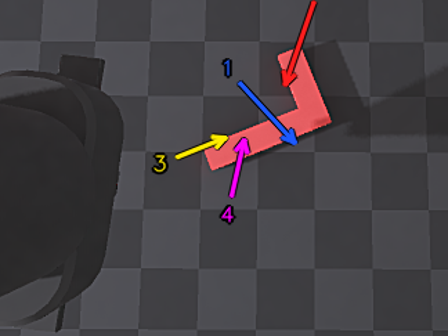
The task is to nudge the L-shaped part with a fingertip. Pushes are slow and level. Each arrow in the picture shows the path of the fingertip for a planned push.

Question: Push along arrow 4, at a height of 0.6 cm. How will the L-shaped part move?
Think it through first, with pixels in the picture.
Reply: The push goes from [231, 196] to [244, 140].
In the picture, it goes mostly up.
The center of mass is at [277, 117].
The push's line passes left of the center of mass.
Pushing up, left of the center of mass, turns it clockwise.
Answer: It slides, and turns clockwise by about 20° (seen from above).
